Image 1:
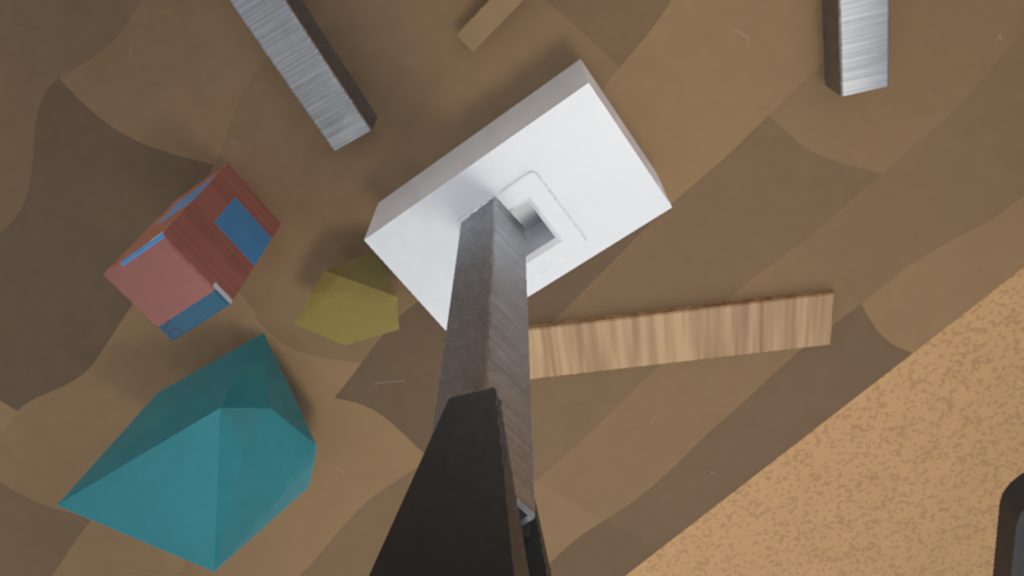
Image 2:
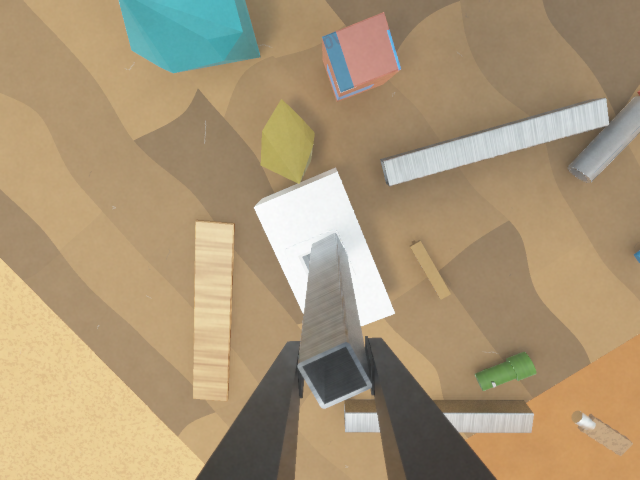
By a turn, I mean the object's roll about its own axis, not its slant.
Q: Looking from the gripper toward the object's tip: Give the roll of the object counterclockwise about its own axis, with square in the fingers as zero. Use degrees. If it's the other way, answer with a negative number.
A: 24

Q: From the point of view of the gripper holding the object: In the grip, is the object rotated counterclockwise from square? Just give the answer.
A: Yes

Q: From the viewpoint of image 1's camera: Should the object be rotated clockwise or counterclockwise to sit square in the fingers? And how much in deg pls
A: Clockwise, 24°
